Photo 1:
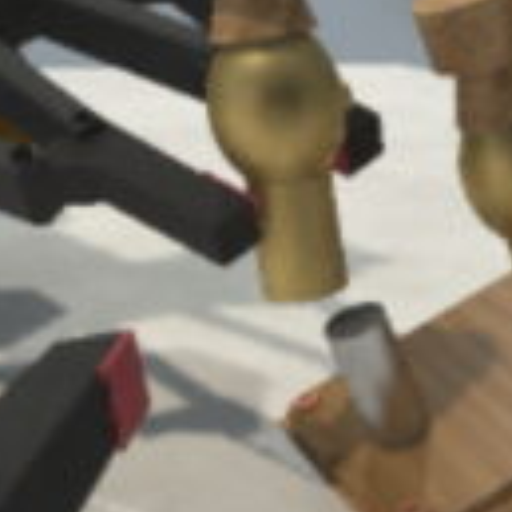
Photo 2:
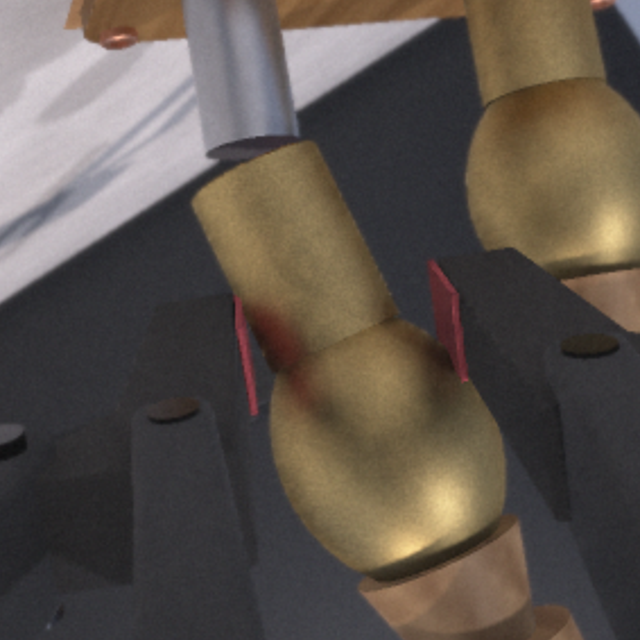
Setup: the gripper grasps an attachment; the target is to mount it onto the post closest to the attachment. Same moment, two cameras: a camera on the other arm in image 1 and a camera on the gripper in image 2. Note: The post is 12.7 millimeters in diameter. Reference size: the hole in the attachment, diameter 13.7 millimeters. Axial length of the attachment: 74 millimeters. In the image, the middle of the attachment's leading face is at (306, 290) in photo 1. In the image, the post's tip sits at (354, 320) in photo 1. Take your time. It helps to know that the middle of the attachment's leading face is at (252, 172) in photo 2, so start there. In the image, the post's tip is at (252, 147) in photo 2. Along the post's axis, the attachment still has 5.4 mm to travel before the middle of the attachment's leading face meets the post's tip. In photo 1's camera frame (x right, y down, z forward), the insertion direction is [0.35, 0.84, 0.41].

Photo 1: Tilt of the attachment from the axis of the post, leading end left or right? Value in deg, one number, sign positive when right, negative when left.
-14
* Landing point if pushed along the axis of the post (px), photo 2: (245, 130)
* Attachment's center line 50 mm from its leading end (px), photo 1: (264, 32)
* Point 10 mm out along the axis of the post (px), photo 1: (335, 276)
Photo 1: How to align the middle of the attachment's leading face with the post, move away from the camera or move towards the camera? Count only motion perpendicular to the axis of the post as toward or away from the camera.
Towards
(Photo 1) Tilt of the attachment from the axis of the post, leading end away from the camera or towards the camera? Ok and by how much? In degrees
Towards, 9 degrees
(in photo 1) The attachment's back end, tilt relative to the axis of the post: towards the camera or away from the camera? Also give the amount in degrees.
Away, 9 degrees
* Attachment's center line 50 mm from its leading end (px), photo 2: (438, 555)
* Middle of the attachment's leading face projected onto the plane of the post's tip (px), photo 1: (316, 312)
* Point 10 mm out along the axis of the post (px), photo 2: (264, 221)
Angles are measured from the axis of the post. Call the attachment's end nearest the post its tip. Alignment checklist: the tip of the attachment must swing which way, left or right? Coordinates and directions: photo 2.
right
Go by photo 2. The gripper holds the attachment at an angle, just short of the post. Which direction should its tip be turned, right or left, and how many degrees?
Right, 16 degrees
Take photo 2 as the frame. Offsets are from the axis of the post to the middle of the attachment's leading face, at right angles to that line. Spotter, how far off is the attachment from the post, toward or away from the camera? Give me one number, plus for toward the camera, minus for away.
+11.0 mm
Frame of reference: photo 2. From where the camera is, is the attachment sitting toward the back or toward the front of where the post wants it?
front
